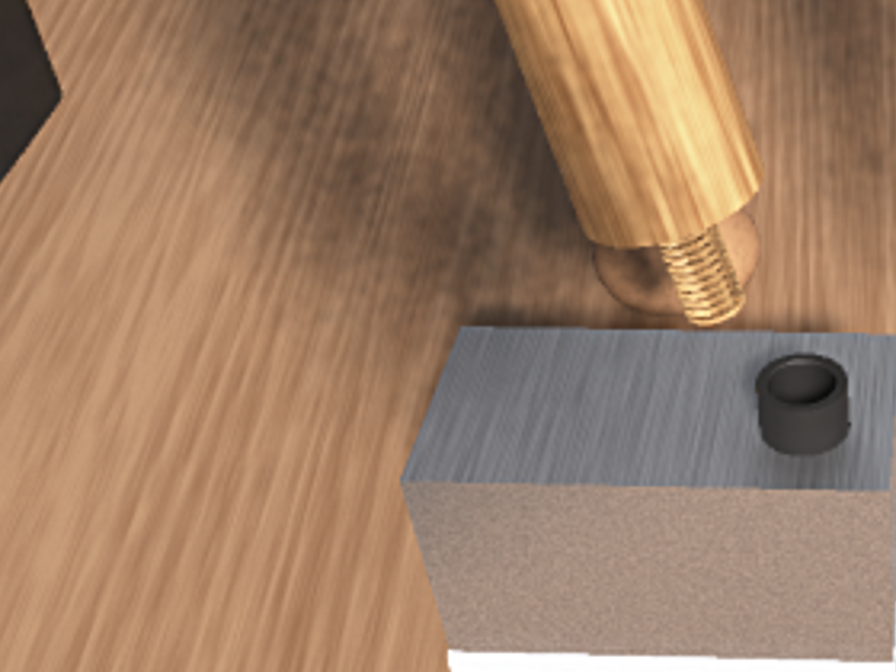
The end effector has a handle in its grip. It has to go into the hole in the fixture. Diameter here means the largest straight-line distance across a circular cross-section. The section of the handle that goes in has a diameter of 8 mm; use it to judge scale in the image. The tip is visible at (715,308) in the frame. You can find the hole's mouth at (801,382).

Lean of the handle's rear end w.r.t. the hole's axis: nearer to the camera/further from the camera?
Further

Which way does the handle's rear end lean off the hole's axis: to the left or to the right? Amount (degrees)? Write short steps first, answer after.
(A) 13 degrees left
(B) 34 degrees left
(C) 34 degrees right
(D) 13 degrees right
Tip at (715,308)
30 mm back along its center line: (634,91)
If it were straight, that would be at (691,93)
The difference has a component of 58.0 px to the left
At about 8.83 px/mm, that's 58.0 / 8.83 = 6.6 mm
Its rear end leans asin(6.6 / 30) = 13° that way, so its tip points to the right
Answer: A

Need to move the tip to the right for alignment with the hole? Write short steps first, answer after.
Tip at (715,308), hole at (801,382)
Gap along the axis ≈ 13.7 mm
Pushed straight in, it lands at (725,393)
Its miss has a component of 77.0 px to the left
Scale that way ≈ 7.61 px/mm
Offset = 77.0 / 7.61 = 10.1 mm
Answer: Yes

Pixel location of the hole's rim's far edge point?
(799,361)

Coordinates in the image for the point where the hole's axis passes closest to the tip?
(795,297)
